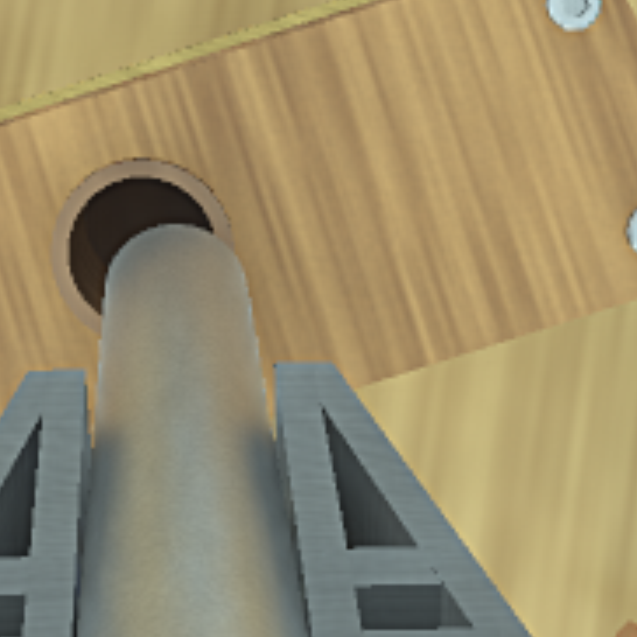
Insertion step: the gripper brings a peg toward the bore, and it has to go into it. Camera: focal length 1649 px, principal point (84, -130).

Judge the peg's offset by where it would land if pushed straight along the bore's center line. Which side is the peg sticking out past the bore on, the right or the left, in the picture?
right

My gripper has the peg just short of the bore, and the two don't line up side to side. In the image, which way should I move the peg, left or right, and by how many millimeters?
Left, 3.1 mm

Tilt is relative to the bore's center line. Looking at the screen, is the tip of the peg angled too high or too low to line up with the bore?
Too high

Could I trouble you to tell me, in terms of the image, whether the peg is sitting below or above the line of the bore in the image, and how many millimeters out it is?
Below, 3.6 mm
